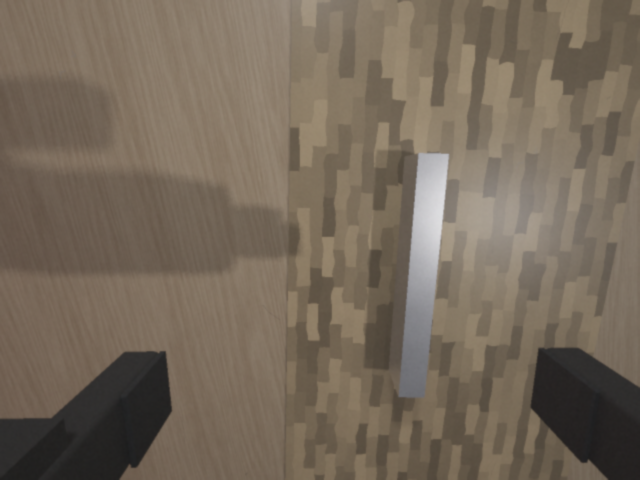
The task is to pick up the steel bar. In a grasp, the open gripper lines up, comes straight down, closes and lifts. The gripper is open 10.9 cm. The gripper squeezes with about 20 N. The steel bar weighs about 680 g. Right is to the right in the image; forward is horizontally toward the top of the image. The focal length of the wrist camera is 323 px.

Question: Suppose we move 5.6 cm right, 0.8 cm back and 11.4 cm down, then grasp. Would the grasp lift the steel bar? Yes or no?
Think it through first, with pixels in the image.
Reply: Open fingertips: (335, 282) and (502, 281)
Their height above the table: 2.3 cm
Way in: clear.
The fingers overlap it by 0.8 cm from their tips.
Width at the pads: 1.7 cm
Once gripped, the pads press on it head-on.
Weight: about 680 g
Center of mass: (414, 277), 0.1 cm horizontally from the middle of where it's gripped
The pads can hold that.
Answer: Yes

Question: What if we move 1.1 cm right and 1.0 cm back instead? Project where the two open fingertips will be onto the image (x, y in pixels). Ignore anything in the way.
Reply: (209, 411) and (565, 407)
